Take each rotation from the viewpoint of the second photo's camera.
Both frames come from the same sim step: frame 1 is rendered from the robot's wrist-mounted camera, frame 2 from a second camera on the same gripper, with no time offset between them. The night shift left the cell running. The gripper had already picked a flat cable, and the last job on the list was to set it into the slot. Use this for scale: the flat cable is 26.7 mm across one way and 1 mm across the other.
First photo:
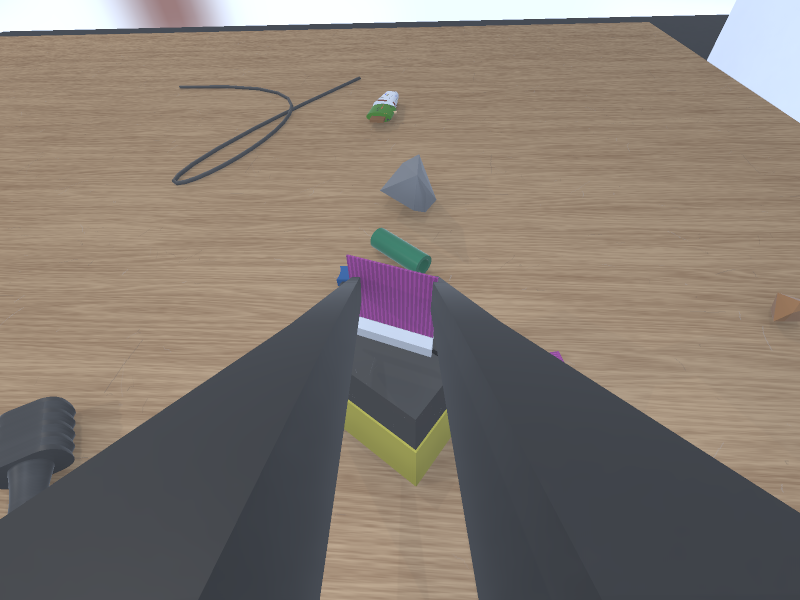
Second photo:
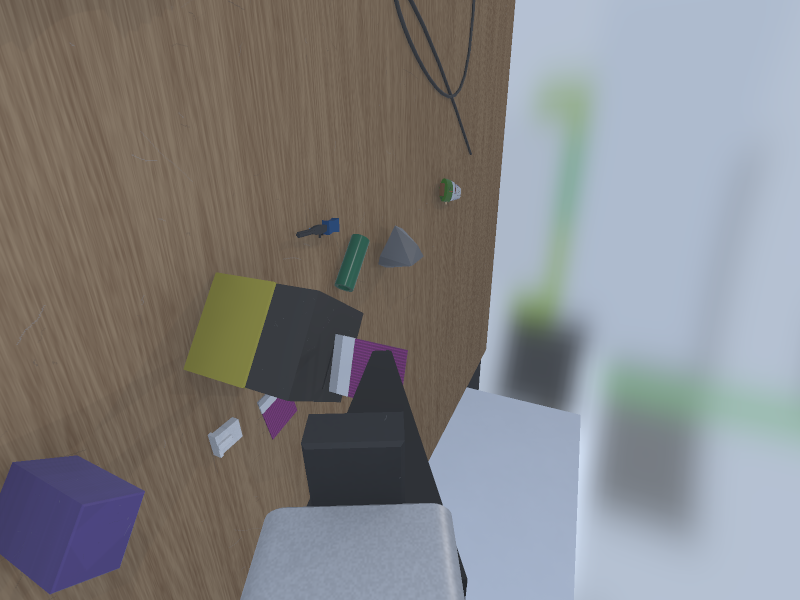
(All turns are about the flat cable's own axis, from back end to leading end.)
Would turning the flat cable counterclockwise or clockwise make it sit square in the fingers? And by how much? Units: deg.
Counterclockwise, 22.1 degrees

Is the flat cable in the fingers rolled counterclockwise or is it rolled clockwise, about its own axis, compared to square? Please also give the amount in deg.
Clockwise, 22.1 degrees

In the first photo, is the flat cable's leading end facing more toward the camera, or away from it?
Away

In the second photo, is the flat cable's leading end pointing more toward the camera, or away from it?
Away
